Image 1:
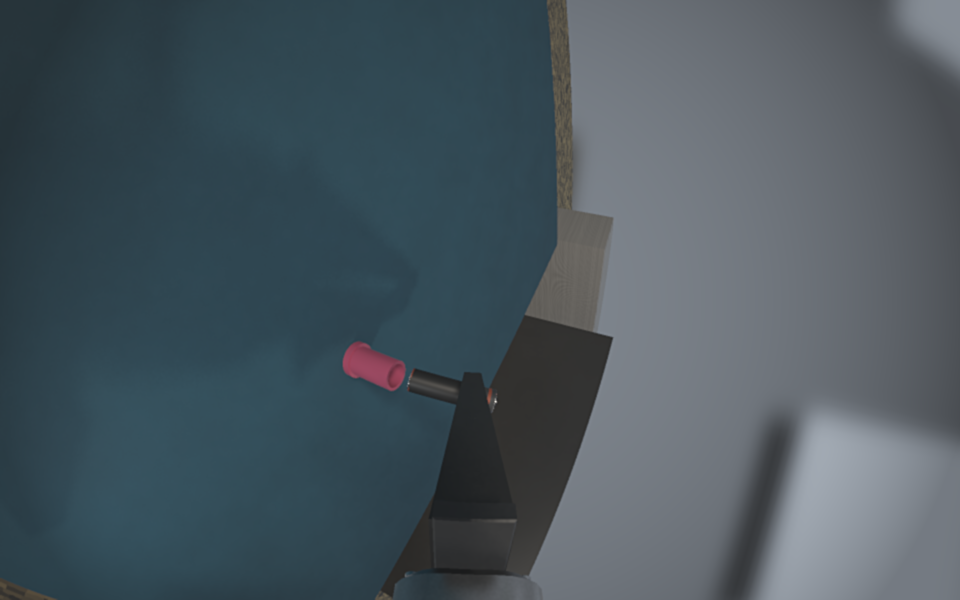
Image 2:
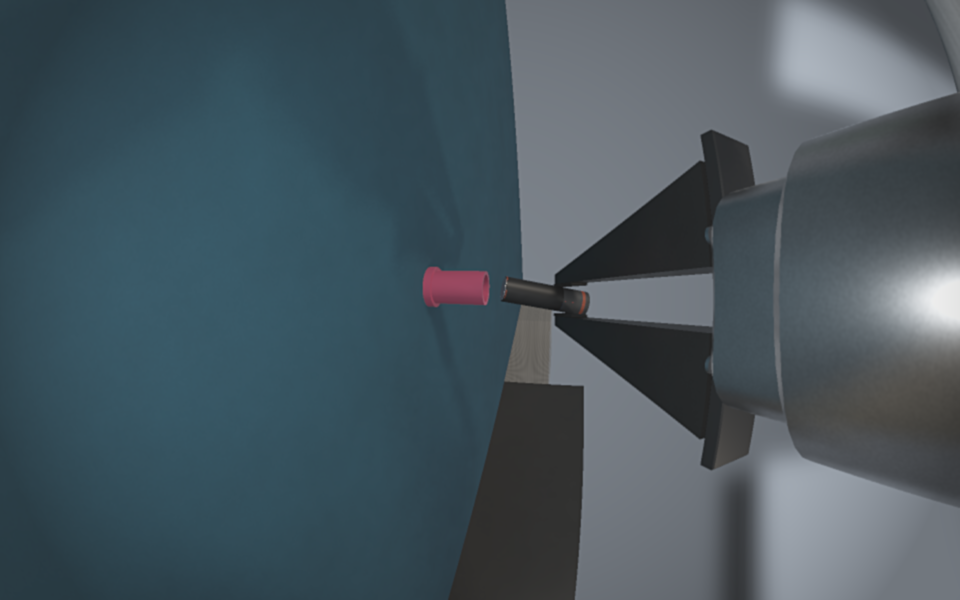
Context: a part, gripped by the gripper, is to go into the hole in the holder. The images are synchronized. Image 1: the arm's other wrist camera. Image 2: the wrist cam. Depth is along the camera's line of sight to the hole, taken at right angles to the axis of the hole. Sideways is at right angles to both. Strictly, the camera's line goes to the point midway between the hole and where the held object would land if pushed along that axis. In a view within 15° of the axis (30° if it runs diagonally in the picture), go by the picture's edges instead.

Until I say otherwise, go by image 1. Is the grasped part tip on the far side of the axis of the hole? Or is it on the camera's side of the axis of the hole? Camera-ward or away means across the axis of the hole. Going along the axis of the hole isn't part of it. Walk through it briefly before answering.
Image 1: tip at (410, 379), hole at (396, 375)
Image 2: tip at (503, 288), hole at (485, 288)
Let g be the gap along the axis, d the offset away from image 1's camera, and s the offset downward in image 1
s ≈ -1.2 mm
In image 1 it looks 8.7 mm out along the axis: 0.86 g + 0.52 d = 8.7
In image 2 it looks 0.0 mm across the axis (down is positive): 0.64 d + 0.77 s = 0.0
Solving: g = 9.2 mm, d = 1.4 mm
Answer: Far side
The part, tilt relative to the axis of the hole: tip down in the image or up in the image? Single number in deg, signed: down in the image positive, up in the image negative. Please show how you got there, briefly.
Tip at (410, 379)
50 mm back along its center line: (494, 401)
If it were straight, that would be at (488, 408)
The difference has a component of 8.7 px up in the image
At about 1.79 px/mm, that's 8.7 / 1.79 = 4.9 mm
Its back end leans asin(4.9 / 50) = 6° that way, so its tip points down in the image
Answer: +6
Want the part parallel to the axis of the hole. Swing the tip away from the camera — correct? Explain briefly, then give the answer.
If it were straight, the part would be seen about 61° from end-on
It's seen about 82° from end-on
Its back end leans 82 - 61 = 21° away from the camera, so its tip points towards the camera
Answer: Yes
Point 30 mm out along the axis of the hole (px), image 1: (439, 393)
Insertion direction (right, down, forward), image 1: [-0.90, -0.23, 0.38]
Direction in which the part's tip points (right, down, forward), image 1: [-0.97, -0.25, 0.02]
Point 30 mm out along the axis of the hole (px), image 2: (540, 289)
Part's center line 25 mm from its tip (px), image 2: (545, 296)
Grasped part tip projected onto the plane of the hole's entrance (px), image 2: (486, 288)
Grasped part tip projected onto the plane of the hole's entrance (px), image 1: (397, 374)
